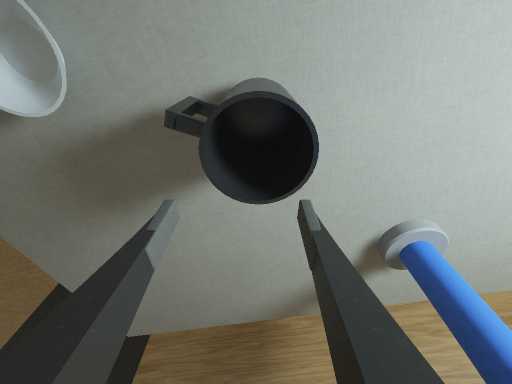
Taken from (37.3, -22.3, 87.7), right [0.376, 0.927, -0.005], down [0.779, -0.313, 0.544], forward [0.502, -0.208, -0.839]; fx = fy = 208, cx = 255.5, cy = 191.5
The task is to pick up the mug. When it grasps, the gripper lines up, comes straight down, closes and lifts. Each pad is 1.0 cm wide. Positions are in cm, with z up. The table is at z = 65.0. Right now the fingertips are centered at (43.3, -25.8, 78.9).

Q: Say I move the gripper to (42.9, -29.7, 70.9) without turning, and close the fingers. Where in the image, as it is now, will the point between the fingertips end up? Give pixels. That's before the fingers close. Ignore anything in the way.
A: (203, 163)

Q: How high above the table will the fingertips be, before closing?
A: 5.9 cm

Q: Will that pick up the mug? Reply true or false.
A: true

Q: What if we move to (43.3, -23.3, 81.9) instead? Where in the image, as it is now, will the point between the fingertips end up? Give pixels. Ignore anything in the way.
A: (290, 237)

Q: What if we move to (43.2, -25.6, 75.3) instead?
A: (245, 174)
